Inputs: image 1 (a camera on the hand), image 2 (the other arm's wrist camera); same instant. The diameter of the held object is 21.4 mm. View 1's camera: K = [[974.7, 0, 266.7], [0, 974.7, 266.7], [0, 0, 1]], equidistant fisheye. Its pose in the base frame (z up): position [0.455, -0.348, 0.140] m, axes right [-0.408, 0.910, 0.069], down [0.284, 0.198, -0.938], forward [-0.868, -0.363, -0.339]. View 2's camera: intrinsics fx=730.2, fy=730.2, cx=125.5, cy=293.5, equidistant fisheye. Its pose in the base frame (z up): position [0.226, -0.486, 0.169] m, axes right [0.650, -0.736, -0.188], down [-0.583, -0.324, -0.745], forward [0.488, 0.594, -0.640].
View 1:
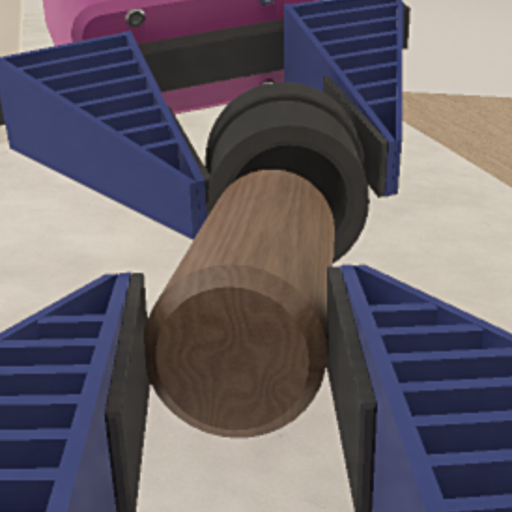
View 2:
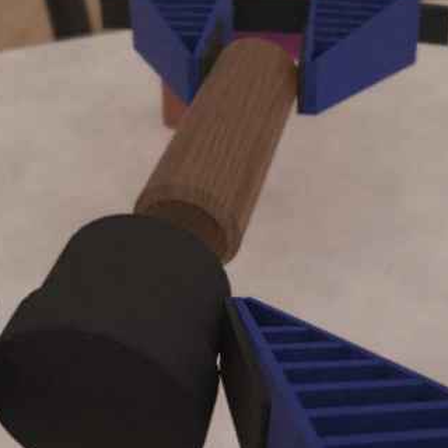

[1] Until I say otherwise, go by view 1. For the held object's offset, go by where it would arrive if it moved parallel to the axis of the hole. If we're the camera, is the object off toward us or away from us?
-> toward us
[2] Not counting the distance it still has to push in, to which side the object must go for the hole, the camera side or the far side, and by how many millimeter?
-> To the far side, 1.5 mm.
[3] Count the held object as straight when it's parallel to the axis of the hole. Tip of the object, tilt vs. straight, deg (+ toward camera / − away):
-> -9°
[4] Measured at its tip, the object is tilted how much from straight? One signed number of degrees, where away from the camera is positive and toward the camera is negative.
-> +9°
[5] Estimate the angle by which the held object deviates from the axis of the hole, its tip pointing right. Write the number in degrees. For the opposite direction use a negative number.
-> 5
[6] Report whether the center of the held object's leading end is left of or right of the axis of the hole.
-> left
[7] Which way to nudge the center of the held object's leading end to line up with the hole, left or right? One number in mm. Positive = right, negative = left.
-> 3.3
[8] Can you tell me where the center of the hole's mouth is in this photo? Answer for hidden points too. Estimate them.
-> (289, 203)
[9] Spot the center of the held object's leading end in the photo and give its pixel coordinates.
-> (273, 228)
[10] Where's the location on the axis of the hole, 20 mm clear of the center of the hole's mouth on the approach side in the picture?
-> (294, 244)
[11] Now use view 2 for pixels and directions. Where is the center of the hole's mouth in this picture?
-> (143, 289)
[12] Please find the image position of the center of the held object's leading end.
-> (182, 236)
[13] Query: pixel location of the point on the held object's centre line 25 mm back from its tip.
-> (218, 158)
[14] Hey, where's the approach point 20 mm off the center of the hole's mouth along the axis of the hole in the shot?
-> (170, 226)
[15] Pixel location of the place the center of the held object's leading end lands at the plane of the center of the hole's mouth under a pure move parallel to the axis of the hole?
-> (162, 286)
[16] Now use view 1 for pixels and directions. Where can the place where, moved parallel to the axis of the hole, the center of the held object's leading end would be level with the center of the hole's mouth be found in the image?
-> (270, 198)
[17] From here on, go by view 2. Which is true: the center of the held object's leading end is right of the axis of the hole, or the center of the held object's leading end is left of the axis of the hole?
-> right
